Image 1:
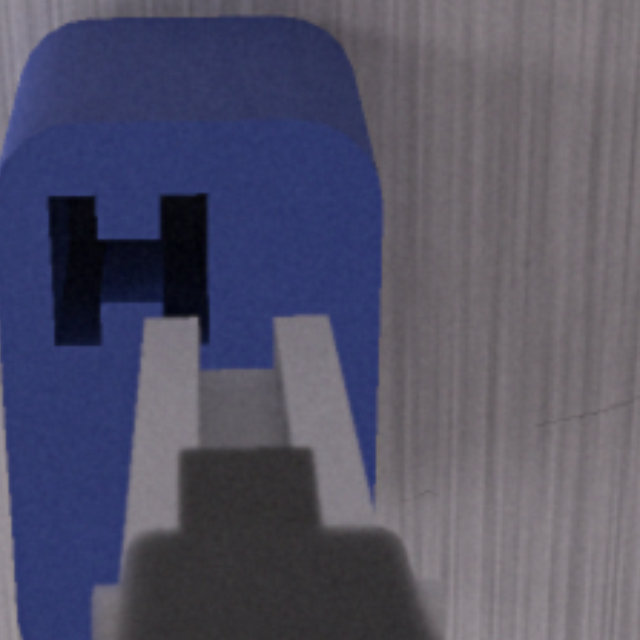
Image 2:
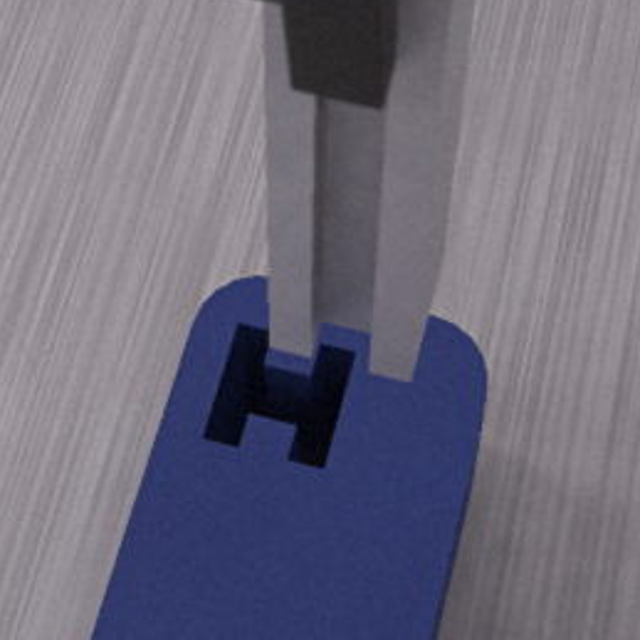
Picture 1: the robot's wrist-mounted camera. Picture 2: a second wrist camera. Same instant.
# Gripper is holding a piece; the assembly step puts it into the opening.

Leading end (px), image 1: [237, 404]
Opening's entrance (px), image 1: [129, 271]
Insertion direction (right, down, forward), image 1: [-0.01, -0.50, 0.86]
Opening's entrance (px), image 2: [280, 394]
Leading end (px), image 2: [357, 305]
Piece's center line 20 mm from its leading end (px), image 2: [362, 226]
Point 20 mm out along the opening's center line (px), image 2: [274, 348]
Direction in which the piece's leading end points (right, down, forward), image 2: [-0.03, 0.61, 0.79]
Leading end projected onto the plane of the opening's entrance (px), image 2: [359, 409]
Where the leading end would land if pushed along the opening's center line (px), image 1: [230, 264]
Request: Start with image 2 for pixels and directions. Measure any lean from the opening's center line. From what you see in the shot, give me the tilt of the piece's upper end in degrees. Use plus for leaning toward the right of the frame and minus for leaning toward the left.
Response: 2.5°
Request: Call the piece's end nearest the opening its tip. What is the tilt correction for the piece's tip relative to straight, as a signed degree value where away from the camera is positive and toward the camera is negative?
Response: +7.4°
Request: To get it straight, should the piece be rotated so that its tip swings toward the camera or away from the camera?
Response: Away from the camera
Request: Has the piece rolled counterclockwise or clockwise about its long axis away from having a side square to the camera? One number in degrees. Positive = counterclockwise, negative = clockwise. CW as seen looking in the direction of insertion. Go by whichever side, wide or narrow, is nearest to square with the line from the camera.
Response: -11.7
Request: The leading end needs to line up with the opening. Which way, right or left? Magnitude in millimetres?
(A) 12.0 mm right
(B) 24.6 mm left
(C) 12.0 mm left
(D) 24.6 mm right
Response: C
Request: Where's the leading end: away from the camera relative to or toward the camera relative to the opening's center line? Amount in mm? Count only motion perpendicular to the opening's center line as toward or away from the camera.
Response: 3.4 mm toward
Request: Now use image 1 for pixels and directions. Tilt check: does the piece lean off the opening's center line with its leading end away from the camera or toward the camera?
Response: Away
